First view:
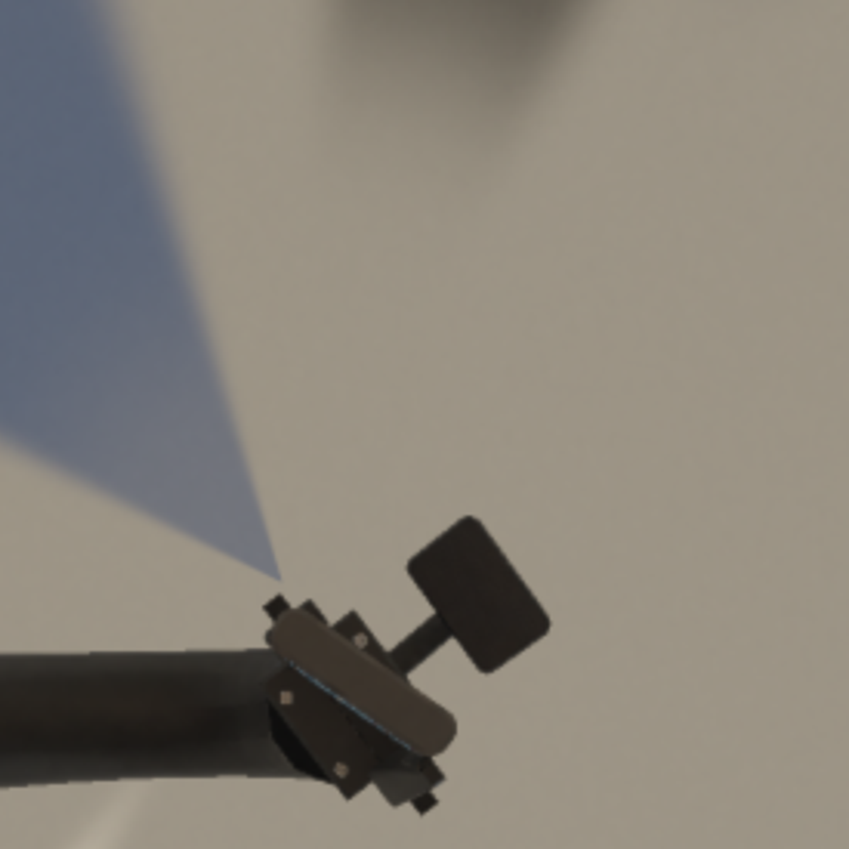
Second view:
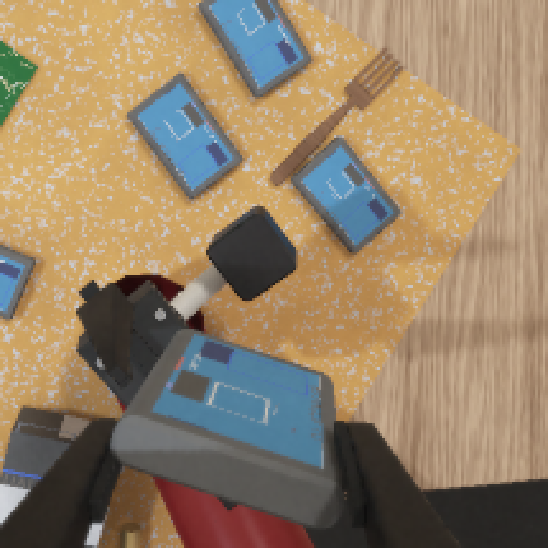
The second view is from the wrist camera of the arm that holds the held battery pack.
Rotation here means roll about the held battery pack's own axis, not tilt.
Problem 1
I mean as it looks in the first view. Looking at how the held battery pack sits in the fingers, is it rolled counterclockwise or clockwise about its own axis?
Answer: counterclockwise
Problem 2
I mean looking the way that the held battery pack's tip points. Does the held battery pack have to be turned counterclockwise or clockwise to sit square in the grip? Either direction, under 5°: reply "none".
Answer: counterclockwise
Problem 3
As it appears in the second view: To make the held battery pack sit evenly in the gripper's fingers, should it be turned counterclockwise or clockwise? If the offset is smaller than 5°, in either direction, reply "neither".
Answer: counterclockwise
